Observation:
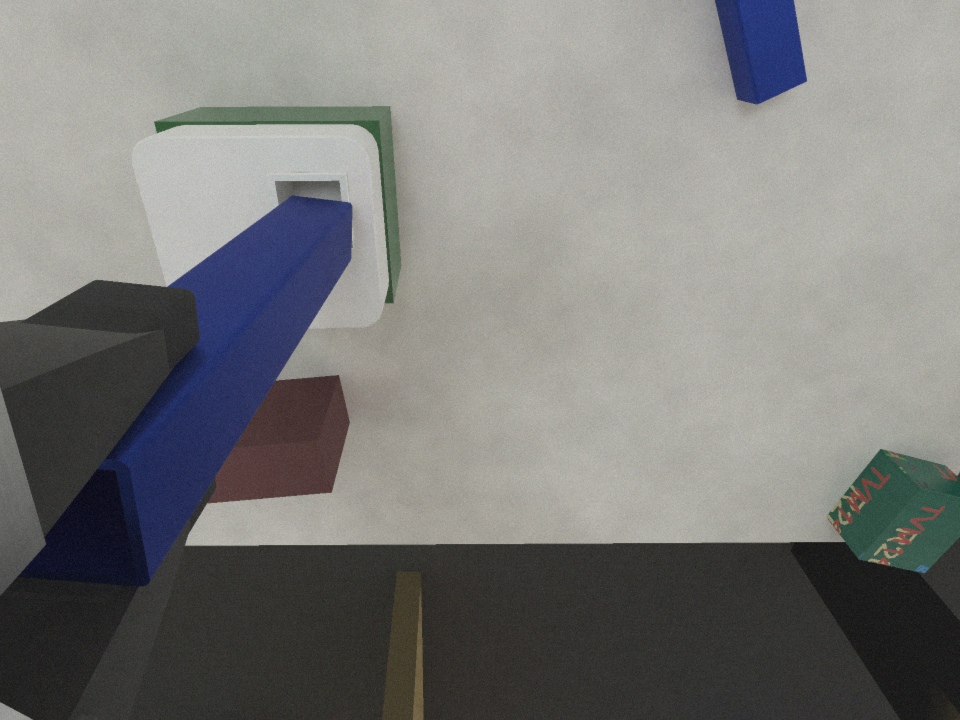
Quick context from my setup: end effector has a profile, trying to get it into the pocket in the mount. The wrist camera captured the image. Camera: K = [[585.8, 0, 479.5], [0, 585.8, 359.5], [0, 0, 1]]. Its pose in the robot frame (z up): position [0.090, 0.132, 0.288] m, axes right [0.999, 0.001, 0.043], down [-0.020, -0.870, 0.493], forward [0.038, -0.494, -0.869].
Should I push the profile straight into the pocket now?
No. Swing the profile's tail end 3° toward the bottom of the picture, pivoting on its leading end. Twist it 7° counterclockwise, as seen from its tail end. Shift the profile 3.2 mm left and 4.5 mm toward the top of the picture. Then push it straight in.
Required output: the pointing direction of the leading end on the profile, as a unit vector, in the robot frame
[0.03, -0.05, -1.00]
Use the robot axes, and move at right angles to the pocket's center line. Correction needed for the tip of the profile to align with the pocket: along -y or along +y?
+y
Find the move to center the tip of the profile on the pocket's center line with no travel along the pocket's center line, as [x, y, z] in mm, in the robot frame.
[-3.2, 4.5, 0.0]
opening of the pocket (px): x=311, y=212
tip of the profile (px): x=321, y=229
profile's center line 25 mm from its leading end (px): x=300, y=252
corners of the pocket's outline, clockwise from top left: x=274, y=181, x=339, y=180, x=346, y=242, x=285, y=243
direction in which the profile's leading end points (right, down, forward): [-0.01, -0.45, 0.89]
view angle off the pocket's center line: 20°
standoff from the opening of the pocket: 4.0 mm
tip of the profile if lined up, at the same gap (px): x=309, y=216
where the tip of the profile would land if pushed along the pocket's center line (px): x=323, y=226
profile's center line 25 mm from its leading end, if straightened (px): x=304, y=255
